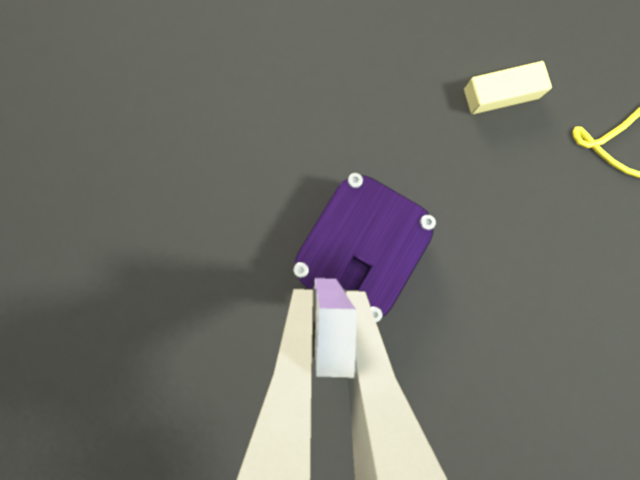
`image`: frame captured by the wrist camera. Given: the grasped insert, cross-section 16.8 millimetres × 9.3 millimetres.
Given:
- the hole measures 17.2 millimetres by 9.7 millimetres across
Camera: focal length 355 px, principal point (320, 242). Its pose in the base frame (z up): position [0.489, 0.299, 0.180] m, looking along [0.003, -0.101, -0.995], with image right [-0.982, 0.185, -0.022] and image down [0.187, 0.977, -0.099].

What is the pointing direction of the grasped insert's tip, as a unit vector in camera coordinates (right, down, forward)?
[-0.03, -0.01, 1.00]
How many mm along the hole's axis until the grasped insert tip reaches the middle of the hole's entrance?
Hard to tell when looking along the axis: probably 0 to 12 mm. A look from the side would settle it.
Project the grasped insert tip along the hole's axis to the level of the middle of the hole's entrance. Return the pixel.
(324, 297)
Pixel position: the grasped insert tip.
(324, 297)
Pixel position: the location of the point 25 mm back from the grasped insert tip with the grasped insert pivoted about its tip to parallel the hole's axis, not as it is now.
(324, 301)
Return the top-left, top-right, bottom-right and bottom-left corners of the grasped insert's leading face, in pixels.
(315, 278), (335, 279), (334, 316), (313, 316)
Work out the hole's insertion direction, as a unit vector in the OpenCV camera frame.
[0.02, 0.10, 0.99]
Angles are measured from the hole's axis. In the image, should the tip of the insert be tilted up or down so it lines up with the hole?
down
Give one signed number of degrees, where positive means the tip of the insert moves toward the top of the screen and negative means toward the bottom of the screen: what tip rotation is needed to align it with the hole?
-6
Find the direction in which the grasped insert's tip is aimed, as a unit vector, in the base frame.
[0.03, -0.11, -0.99]
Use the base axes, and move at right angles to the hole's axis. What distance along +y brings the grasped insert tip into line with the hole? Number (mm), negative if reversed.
-6.4
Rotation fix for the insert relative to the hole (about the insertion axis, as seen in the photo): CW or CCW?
CW
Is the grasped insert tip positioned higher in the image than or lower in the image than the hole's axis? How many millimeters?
9.0 mm lower
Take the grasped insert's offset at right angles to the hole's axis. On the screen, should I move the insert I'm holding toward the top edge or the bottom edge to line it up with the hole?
top
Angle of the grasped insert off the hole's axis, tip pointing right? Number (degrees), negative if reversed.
-3
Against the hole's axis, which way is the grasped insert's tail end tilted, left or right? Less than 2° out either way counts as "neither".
Right
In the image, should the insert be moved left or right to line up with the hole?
Right
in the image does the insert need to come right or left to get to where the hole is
right
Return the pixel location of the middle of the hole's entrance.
(353, 277)
